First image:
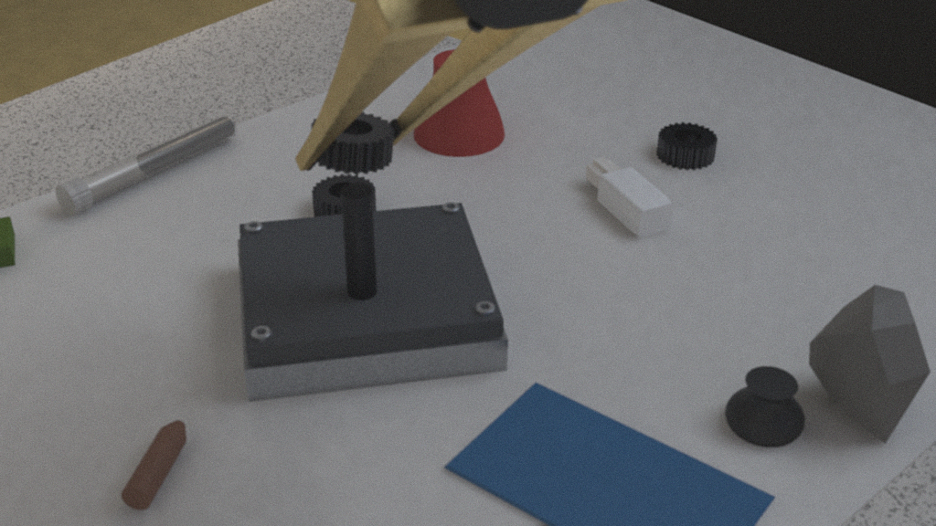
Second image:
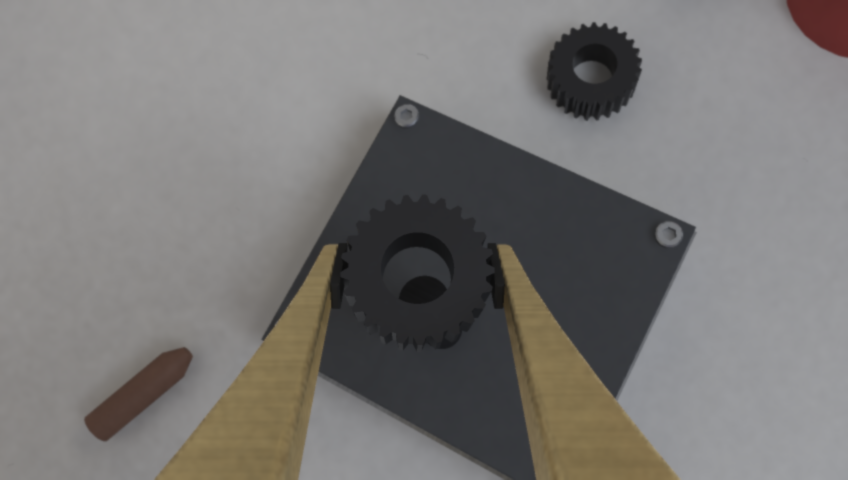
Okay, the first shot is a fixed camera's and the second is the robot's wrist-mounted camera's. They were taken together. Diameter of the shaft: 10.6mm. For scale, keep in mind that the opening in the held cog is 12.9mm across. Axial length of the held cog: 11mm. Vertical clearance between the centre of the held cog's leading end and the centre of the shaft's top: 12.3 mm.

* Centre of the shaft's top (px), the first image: [356, 190]
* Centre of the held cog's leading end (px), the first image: [351, 156]
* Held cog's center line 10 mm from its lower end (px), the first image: [353, 128]
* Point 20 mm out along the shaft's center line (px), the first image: [353, 138]
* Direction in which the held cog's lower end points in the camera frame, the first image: [-0.11, 0.86, 0.49]
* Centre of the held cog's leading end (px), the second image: [416, 280]
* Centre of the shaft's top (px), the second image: [424, 300]
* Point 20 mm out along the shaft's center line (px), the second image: [411, 281]
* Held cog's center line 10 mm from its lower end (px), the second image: [417, 268]
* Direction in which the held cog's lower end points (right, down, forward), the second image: [-0.01, 0.25, 0.97]
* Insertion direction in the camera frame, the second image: [0.12, 0.24, 0.96]
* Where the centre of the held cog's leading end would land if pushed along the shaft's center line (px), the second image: [424, 291]
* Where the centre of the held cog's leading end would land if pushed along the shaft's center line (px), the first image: [353, 188]
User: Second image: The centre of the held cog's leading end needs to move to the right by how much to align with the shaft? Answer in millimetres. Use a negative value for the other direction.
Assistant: 0.0
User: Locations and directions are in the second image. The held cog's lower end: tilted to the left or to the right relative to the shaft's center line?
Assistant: Left
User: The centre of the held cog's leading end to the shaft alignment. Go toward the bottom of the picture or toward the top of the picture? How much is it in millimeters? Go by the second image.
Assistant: 1.9 mm down
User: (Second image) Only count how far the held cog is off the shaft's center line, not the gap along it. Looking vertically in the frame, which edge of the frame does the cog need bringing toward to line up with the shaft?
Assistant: The bottom edge
